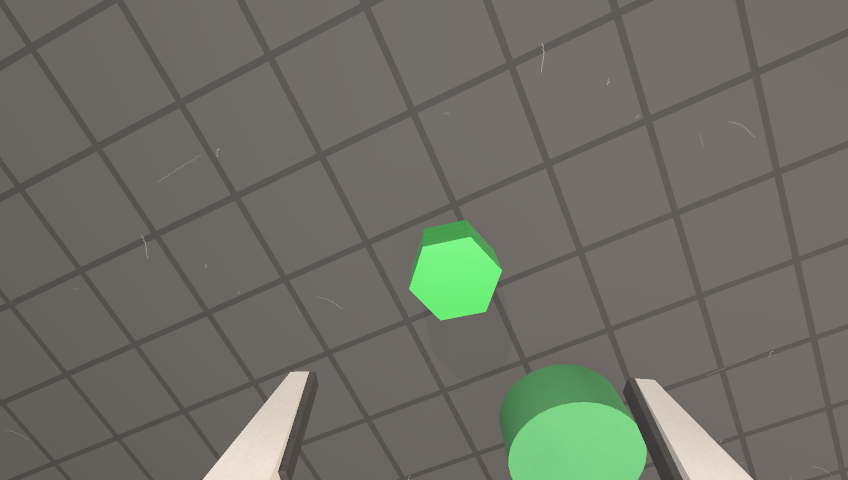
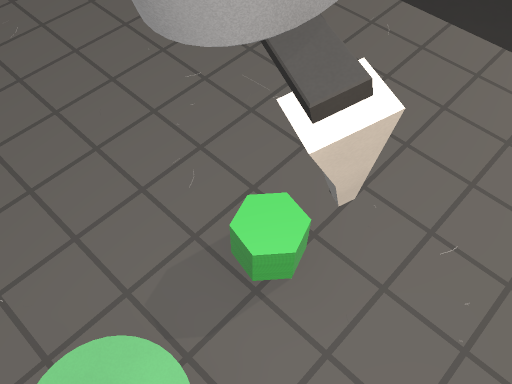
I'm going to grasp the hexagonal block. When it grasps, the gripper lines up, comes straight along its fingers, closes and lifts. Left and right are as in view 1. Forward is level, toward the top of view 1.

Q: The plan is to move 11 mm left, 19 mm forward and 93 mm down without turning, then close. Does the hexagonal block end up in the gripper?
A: No.
